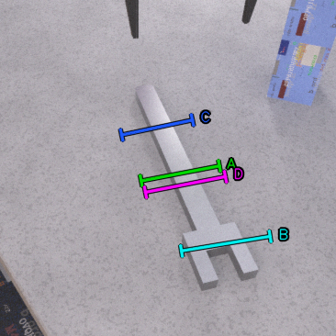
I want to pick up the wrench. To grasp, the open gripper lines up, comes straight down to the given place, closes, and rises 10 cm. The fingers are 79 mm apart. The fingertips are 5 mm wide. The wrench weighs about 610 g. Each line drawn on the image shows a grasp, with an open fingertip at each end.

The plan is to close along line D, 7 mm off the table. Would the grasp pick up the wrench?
Yes
